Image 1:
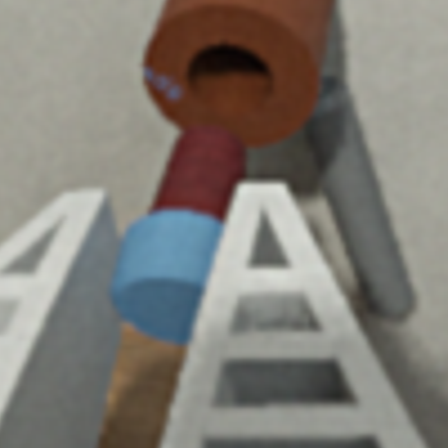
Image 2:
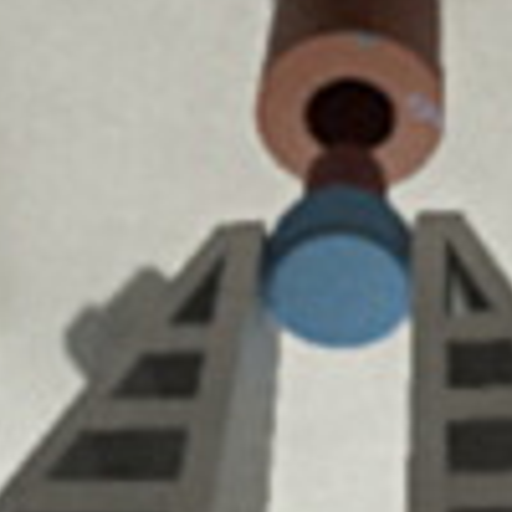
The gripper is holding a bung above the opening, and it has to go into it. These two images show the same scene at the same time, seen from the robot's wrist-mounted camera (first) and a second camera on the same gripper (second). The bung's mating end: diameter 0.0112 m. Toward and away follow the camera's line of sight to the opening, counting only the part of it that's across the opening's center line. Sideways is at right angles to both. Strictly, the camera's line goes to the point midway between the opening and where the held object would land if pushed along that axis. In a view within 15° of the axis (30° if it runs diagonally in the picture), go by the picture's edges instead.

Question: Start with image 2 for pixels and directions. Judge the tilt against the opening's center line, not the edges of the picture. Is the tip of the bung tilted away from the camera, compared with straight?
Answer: Yes
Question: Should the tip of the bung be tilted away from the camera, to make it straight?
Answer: No
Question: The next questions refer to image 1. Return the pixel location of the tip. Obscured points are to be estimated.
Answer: (210, 151)
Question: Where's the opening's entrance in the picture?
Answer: (229, 79)
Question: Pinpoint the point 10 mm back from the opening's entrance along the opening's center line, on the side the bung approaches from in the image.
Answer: (216, 127)
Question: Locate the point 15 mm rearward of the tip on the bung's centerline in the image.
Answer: (189, 248)
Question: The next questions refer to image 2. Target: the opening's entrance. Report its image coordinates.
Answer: (350, 117)
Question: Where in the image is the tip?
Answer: (346, 180)
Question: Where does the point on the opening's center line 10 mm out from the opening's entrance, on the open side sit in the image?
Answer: (347, 162)
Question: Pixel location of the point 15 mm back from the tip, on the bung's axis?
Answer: (342, 247)
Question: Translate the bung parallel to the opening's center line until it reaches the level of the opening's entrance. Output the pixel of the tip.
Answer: (350, 115)
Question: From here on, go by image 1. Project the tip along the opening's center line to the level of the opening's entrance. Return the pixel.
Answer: (229, 82)
